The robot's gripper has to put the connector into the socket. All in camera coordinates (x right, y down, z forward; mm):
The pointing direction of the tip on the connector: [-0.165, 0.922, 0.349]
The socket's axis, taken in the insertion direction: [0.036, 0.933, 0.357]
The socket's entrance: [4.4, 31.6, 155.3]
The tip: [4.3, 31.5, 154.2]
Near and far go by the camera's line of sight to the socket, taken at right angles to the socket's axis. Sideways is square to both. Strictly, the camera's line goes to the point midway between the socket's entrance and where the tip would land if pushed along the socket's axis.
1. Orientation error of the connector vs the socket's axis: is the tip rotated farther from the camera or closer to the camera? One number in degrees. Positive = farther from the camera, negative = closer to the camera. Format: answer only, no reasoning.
0
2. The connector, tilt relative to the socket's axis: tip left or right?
left
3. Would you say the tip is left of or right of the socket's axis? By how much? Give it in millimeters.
left, 0.1 mm
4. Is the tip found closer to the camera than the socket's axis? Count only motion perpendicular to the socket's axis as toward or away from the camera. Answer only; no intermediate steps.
yes
